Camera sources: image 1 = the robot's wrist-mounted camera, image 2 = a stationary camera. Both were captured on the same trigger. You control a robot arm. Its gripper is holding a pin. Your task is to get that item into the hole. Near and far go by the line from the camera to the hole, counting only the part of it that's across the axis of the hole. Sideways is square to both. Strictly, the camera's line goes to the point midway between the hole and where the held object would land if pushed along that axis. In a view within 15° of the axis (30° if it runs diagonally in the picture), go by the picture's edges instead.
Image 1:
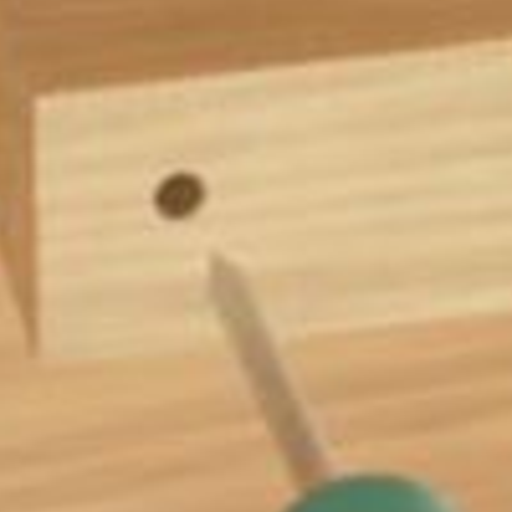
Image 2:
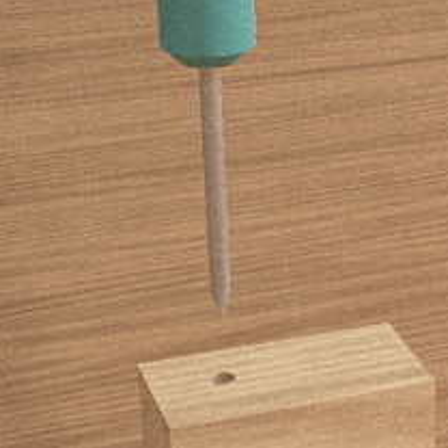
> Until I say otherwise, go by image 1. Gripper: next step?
It's lined up and straight, so slide it straight in.
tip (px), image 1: (214, 256)
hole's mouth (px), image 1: (179, 196)
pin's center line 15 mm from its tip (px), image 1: (268, 375)
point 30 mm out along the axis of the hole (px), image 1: (286, 433)
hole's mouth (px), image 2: (221, 378)
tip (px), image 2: (221, 317)
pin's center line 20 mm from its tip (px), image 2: (214, 168)
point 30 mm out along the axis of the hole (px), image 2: (210, 157)
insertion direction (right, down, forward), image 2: [-0.05, 0.93, 0.37]
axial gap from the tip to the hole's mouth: 8 mm
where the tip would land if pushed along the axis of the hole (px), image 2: (224, 377)
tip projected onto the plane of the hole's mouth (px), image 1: (186, 194)
